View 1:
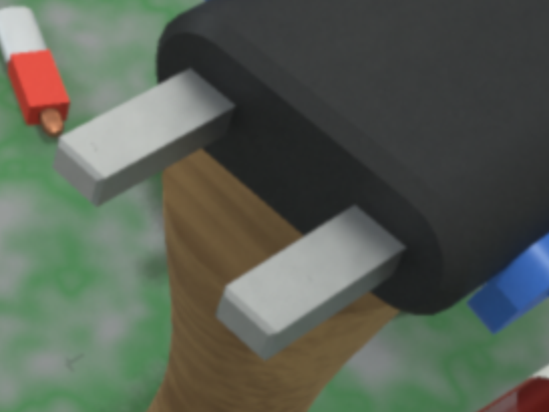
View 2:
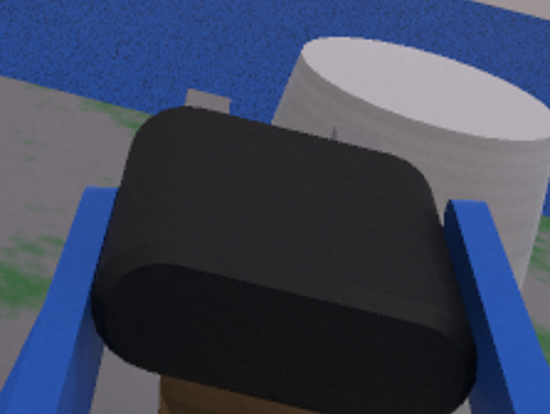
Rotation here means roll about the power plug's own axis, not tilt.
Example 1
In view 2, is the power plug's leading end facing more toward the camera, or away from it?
Away

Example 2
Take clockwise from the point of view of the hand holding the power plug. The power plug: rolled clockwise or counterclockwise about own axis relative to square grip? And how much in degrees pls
Clockwise, 13°

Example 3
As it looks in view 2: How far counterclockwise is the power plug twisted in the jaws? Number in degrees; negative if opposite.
-13
